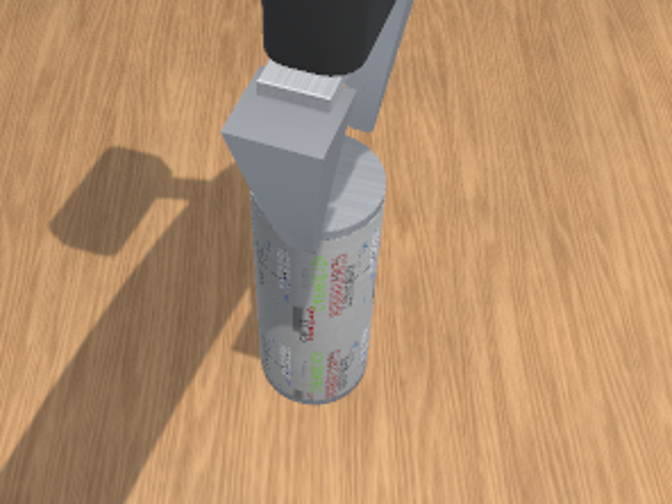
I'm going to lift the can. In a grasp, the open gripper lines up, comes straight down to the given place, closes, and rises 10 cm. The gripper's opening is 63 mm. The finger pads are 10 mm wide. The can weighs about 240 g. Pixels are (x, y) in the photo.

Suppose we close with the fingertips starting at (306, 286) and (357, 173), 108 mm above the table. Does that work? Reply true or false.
true
